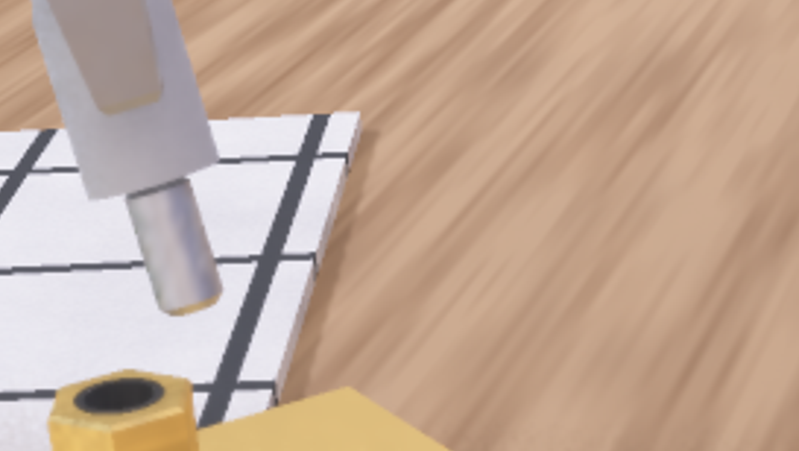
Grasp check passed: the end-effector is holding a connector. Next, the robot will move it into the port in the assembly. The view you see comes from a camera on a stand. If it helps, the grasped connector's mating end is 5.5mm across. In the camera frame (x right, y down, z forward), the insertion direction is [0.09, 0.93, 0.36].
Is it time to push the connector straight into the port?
Not yet. Swing the connector's top 10 degrees right and 12 degrees toward the camera, pivoting on its leading end. Move the connector 6.9 mm left. Then slide it straight in.

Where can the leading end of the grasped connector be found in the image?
(194, 309)

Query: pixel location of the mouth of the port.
(119, 396)

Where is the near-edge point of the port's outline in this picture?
(120, 410)

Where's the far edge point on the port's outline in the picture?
(118, 382)

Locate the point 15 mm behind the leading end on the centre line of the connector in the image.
(139, 131)

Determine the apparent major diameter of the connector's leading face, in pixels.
47 px

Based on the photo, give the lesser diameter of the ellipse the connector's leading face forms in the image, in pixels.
7 px

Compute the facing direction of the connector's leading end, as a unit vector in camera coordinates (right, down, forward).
[0.28, 0.94, 0.17]

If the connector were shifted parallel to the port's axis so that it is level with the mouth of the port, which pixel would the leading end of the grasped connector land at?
(203, 383)

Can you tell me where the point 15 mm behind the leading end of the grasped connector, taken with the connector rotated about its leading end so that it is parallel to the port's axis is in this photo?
(173, 132)
